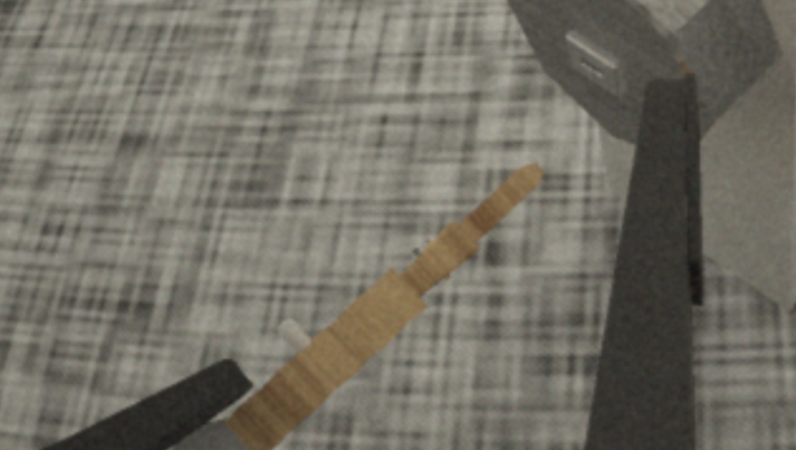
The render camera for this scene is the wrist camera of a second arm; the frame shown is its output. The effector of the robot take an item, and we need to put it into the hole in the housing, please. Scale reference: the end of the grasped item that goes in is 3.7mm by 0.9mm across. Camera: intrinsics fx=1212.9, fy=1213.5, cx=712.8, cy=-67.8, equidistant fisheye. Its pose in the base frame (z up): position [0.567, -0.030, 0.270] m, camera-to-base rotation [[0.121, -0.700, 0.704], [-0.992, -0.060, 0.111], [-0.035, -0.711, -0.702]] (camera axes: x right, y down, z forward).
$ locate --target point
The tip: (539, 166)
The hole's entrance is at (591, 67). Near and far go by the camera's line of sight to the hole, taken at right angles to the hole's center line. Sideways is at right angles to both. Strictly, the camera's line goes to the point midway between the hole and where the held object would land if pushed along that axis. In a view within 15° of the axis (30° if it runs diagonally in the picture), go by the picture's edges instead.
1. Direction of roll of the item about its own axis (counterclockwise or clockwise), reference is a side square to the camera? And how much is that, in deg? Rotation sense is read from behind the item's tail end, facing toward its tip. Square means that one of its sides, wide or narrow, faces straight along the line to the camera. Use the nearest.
Unclear from this view: probably between 14° clockwise and 32° counterclockwise. I'd look again from closer, or from another side.

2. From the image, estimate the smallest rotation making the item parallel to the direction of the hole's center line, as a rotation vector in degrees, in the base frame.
[5, 8, 6]

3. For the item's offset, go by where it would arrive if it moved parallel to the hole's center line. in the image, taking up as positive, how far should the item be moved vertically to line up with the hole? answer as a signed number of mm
+5.7 mm

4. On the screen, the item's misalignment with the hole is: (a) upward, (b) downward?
(b) downward

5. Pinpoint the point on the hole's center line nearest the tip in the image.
(512, 139)

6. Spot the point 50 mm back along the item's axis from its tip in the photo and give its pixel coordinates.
(288, 398)

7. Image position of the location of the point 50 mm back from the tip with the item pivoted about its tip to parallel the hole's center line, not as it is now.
(285, 400)

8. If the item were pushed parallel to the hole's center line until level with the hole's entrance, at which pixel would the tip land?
(618, 93)

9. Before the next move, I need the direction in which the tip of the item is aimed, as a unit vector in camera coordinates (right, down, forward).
[0.69, -0.63, 0.37]

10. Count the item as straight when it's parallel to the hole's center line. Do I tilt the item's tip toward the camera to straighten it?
No.

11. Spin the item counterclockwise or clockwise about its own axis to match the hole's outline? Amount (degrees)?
Unclear from this view: probably between 22° counterclockwise and 68° counterclockwise. I'd look again from closer, or from another side.
